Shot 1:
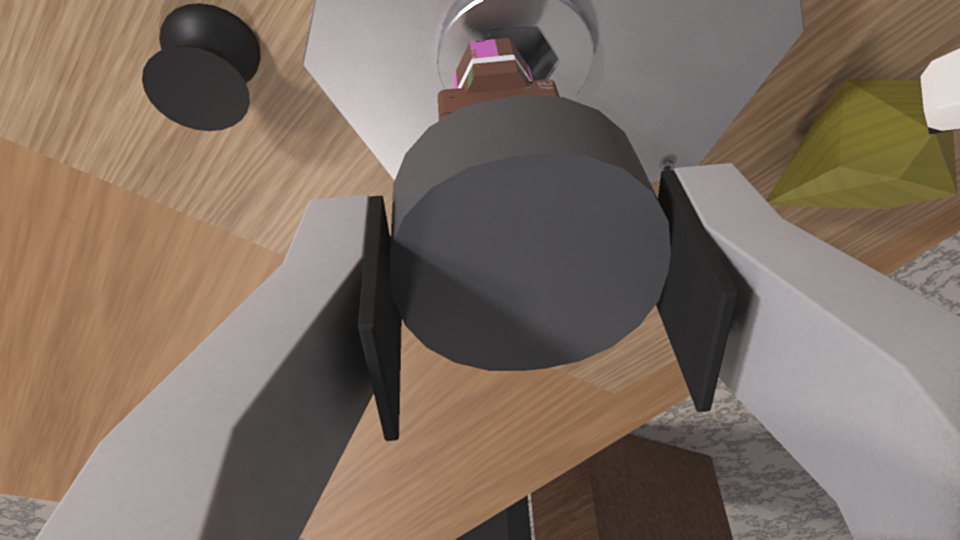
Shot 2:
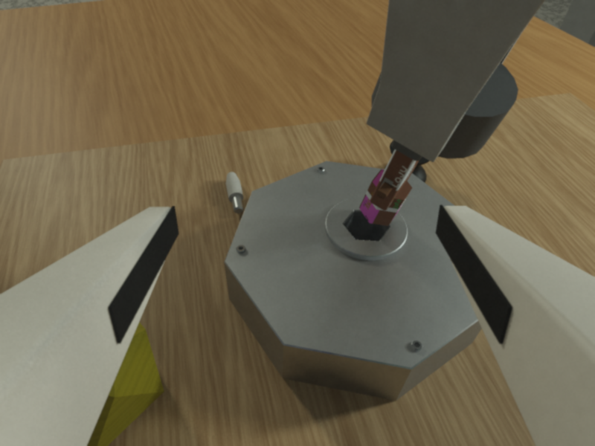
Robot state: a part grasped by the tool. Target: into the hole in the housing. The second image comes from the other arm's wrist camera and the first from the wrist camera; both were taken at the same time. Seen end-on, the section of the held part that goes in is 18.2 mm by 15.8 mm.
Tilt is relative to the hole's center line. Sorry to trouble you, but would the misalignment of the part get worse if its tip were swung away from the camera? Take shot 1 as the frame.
Yes
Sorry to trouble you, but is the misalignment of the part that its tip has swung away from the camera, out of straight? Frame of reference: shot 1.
Yes
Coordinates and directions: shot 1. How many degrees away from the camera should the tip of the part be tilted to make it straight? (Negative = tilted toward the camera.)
-11°
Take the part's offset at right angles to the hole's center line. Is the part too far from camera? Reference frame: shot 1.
No
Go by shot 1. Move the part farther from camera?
Yes
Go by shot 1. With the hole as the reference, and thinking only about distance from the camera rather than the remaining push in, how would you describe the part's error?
Closer to the camera than the target
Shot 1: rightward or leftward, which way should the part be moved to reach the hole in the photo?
rightward
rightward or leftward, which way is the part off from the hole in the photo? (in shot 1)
leftward
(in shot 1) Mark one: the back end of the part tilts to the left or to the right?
right
